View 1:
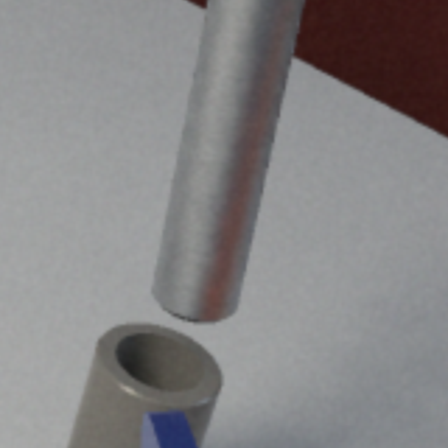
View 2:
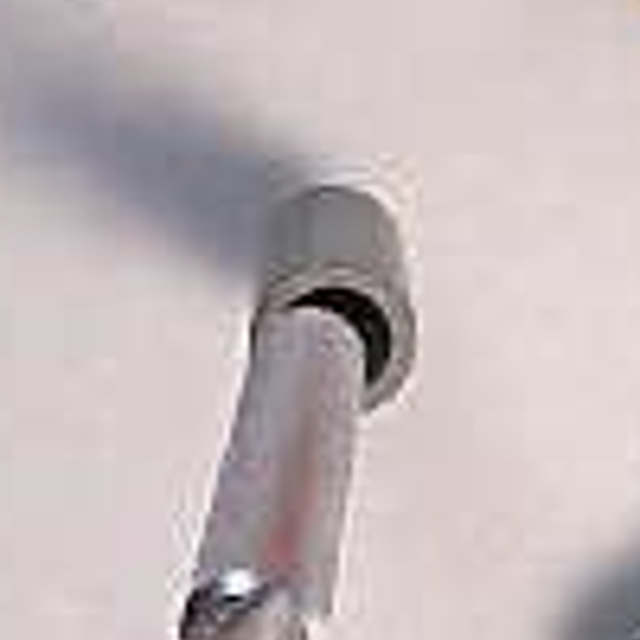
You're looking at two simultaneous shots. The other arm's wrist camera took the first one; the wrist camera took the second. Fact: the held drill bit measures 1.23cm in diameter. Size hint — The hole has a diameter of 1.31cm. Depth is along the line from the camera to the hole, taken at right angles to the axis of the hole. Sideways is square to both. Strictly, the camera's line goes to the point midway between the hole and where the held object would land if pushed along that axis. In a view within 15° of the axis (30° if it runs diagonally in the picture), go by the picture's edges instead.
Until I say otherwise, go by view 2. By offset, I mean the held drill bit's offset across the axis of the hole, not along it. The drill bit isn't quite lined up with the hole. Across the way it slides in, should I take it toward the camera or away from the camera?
away
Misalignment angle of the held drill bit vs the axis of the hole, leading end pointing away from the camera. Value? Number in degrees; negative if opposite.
-6
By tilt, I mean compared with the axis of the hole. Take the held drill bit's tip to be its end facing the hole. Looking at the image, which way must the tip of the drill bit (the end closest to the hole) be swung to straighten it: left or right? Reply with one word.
left
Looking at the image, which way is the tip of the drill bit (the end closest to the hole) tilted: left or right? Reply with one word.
right
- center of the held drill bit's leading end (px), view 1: [192, 305]
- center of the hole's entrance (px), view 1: [159, 361]
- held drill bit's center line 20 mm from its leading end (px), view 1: [218, 181]
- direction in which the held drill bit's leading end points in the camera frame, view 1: [-0.10, 0.93, 0.36]
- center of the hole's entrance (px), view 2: [333, 342]
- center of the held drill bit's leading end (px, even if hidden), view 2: [309, 355]
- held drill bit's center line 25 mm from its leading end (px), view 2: [287, 465]
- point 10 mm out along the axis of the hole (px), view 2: [333, 371]
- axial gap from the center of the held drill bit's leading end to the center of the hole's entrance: 10 mm
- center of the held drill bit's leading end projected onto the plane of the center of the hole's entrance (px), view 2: [309, 328]
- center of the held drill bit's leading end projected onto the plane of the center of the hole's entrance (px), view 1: [176, 357]
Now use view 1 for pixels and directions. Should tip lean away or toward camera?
away
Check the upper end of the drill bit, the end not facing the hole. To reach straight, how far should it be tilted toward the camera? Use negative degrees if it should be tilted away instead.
6°
